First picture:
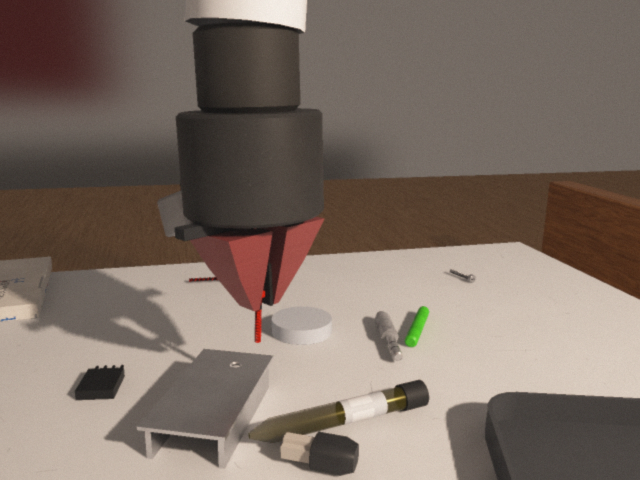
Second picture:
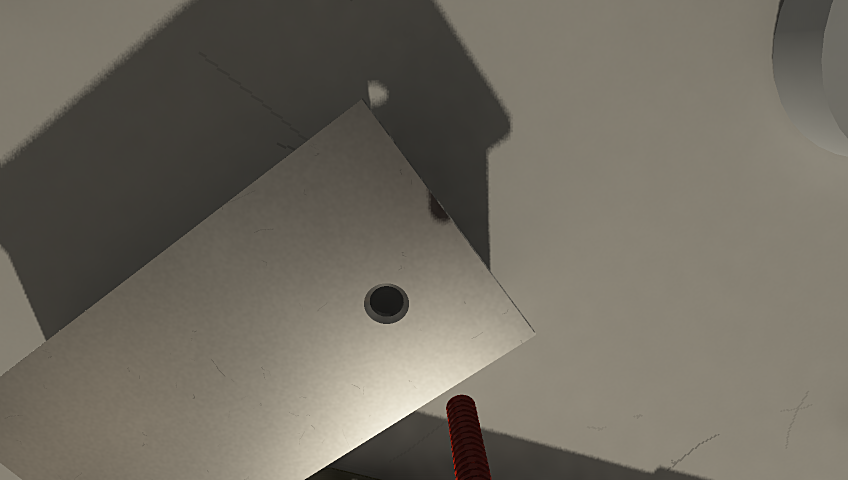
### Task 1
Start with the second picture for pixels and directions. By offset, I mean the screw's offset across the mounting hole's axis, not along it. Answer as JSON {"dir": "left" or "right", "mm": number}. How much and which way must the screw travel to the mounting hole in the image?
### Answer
{"dir": "left", "mm": 9.6}

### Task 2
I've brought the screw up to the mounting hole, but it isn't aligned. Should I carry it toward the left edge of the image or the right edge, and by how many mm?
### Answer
The left edge, 9.6 mm

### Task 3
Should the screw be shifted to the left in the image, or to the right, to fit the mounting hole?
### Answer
It should be shifted to the left.

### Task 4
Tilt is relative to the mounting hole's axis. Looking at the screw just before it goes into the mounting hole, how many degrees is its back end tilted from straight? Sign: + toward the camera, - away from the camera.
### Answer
-2°

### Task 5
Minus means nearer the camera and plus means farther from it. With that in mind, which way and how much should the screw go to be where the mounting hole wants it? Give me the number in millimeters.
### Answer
-8.4 mm
